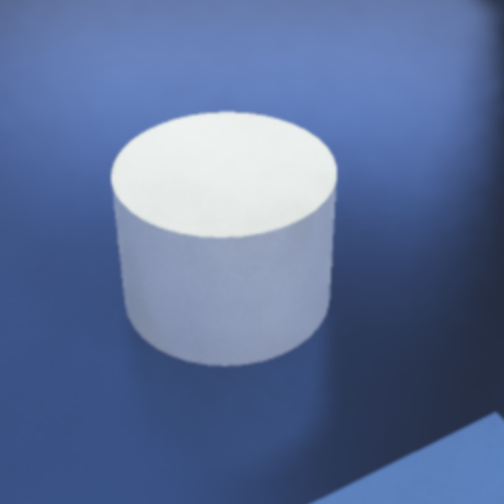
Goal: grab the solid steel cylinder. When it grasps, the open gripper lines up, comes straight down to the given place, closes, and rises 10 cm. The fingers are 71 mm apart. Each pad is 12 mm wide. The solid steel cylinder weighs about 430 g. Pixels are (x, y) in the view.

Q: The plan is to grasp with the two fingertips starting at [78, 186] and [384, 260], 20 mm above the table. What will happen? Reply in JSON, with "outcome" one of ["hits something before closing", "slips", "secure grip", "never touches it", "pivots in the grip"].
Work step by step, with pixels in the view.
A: Way in: clear.
The fingers overlap it by 13 mm from their tips.
Width at the pads: 45 mm
Once gripped, the pads press on it head-on.
Weight: about 430 g
Center of mass: [225, 233], 1 mm horizontally from the middle of where it's gripped
The pads can hold that.
Answer: {"outcome": "secure grip"}
